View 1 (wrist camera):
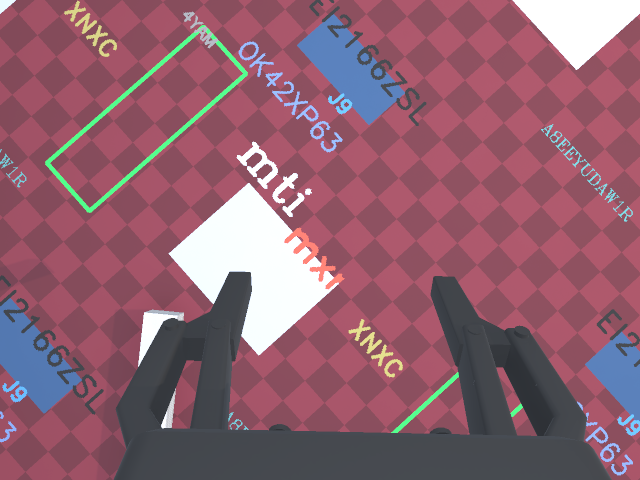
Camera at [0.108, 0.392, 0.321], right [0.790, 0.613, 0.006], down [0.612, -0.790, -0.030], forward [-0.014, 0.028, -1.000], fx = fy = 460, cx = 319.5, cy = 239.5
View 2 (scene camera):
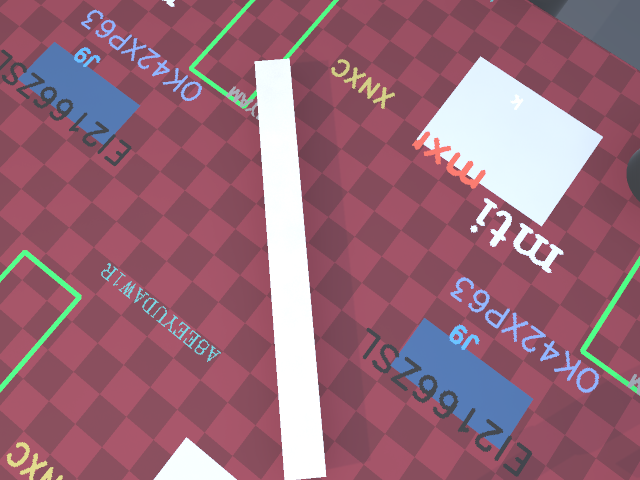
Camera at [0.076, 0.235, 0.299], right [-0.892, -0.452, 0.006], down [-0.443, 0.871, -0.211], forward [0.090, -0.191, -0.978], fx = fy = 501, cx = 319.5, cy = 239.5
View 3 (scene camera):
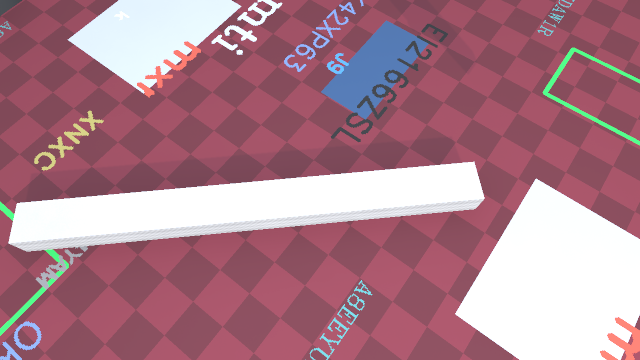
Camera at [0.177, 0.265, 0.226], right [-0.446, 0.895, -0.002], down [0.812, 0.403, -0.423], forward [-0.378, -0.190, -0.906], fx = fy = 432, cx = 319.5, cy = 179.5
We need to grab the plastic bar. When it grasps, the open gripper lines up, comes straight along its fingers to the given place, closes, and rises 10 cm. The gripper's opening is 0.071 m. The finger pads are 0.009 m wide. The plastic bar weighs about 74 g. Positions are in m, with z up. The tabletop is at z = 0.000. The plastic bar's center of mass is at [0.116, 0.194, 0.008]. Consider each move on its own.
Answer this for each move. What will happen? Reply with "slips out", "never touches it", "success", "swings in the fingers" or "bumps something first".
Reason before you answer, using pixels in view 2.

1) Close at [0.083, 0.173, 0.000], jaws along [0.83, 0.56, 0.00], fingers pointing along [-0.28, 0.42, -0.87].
Open fingertips: [295, 257] and [410, 243]
Their height above the table: 0.000 m
Way in: a finger hits the plastic bar at [290, 230].
Answer: bumps something first

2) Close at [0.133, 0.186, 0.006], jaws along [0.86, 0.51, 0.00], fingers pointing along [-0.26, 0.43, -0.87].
Open fingertips: [209, 234] and [327, 227]
Their height above the table: 0.006 m
Way in: clear.
The fingers overlap it by 0.013 m from their tips.
Width at the pads: 0.022 m
Once gripped, the pads press on it about 5° from head-on.
Weight: about 74 g
Center of mass: [288, 253]
The pads can hold that.
Answer: success
